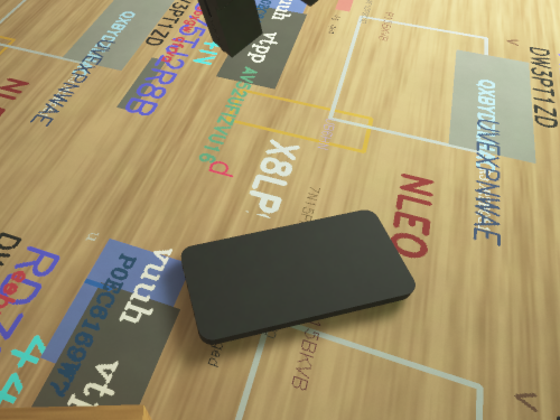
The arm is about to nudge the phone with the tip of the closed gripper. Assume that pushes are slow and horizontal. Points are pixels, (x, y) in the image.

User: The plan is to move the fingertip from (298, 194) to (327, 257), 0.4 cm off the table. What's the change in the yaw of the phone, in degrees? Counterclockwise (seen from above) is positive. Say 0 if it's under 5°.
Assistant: -23
